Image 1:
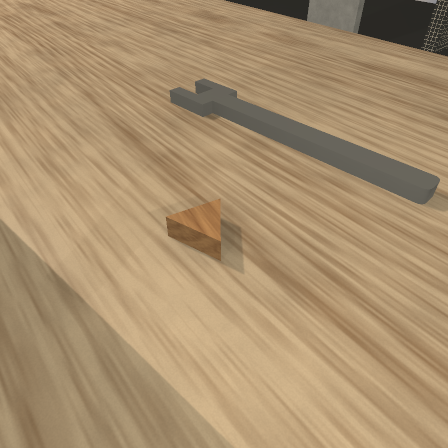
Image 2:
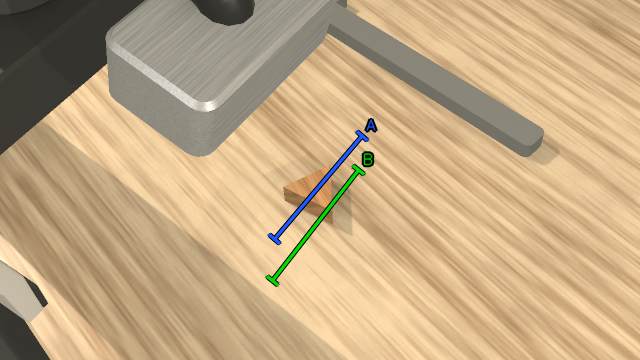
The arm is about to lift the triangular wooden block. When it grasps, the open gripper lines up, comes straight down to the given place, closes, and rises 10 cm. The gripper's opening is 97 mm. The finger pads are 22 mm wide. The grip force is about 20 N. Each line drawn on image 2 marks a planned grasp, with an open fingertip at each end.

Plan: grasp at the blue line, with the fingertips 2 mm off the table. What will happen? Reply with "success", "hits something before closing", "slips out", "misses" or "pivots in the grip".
success
